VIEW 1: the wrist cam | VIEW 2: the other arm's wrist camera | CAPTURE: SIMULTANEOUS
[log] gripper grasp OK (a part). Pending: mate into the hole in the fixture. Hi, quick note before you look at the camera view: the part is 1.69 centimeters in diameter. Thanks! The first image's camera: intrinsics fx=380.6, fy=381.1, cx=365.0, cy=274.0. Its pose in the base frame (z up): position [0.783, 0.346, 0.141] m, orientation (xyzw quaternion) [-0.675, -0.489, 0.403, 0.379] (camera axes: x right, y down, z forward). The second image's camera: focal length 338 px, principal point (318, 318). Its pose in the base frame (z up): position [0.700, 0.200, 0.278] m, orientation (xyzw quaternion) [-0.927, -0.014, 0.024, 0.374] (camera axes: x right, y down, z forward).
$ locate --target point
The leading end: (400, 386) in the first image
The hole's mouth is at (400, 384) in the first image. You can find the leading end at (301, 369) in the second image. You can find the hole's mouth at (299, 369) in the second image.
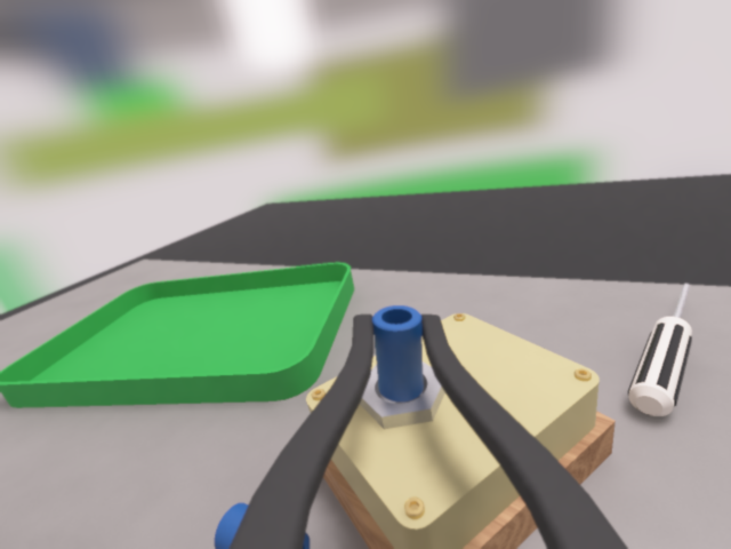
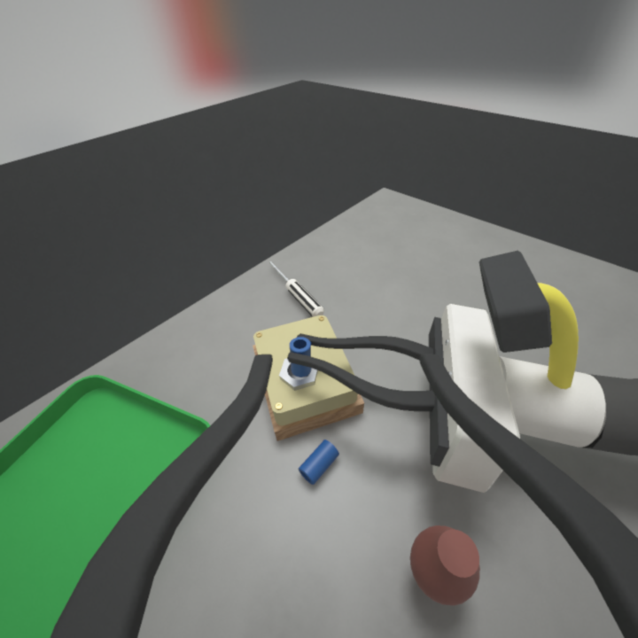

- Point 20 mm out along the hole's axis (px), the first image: (393, 340)
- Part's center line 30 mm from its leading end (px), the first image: (396, 316)
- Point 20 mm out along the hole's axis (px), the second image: (297, 354)
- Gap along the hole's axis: 0.9 mm
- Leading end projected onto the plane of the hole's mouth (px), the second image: (301, 370)
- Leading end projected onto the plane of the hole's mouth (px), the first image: (401, 388)

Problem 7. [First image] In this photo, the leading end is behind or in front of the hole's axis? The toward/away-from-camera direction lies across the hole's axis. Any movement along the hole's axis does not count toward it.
In front

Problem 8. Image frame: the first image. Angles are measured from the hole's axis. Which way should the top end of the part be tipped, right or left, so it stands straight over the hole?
It should be tipped left.

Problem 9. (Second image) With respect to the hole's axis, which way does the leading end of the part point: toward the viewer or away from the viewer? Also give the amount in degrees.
Toward, 5°

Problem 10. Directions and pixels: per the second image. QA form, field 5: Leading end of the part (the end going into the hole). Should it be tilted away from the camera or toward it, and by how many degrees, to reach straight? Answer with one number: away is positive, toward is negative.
5°
